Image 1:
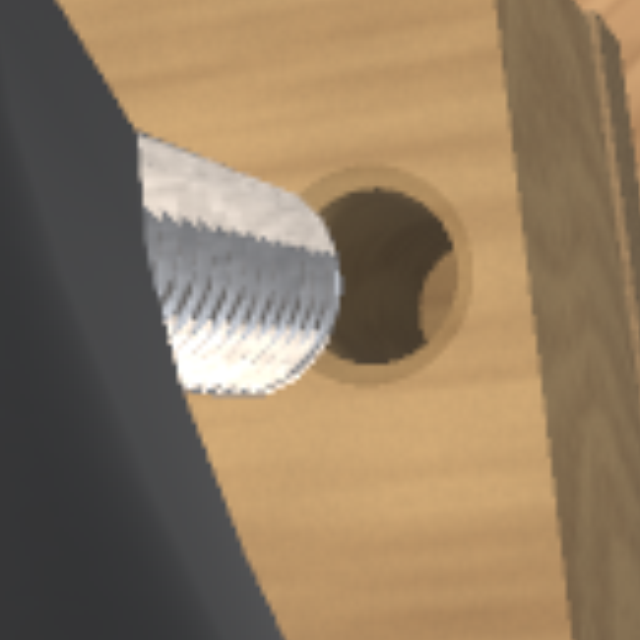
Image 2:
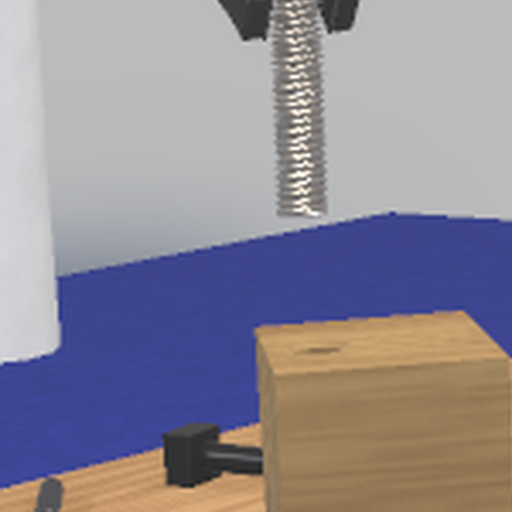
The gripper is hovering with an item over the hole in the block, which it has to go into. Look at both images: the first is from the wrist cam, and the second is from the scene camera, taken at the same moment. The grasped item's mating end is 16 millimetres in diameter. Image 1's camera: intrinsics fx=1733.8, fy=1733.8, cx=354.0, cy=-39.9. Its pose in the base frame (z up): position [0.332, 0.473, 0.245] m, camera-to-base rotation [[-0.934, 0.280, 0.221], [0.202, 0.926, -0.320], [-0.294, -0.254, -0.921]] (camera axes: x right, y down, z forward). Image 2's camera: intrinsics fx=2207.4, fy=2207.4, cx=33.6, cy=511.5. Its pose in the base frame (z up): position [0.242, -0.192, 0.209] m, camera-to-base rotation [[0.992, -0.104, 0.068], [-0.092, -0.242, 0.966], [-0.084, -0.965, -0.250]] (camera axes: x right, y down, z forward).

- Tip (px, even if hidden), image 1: (244, 288)
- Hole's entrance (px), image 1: (367, 273)
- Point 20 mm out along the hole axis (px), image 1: (299, 252)
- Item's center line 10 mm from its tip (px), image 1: (190, 275)
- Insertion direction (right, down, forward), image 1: [0.29, 0.25, 0.92]
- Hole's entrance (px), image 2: (316, 347)
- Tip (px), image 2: (302, 215)
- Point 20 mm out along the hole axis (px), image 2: (313, 280)
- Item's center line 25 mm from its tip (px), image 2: (299, 129)
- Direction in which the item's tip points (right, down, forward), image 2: [0.06, 0.96, 0.27]
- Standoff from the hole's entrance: 39.0 mm
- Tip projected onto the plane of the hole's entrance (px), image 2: (309, 344)
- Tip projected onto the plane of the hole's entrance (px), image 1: (389, 321)
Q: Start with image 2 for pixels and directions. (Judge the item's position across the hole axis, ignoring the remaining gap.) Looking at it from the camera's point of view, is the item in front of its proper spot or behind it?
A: behind
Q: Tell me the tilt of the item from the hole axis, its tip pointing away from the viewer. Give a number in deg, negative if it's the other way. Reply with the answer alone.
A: 1
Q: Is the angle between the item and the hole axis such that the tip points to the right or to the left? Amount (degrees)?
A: 1° left
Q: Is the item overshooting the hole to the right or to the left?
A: left
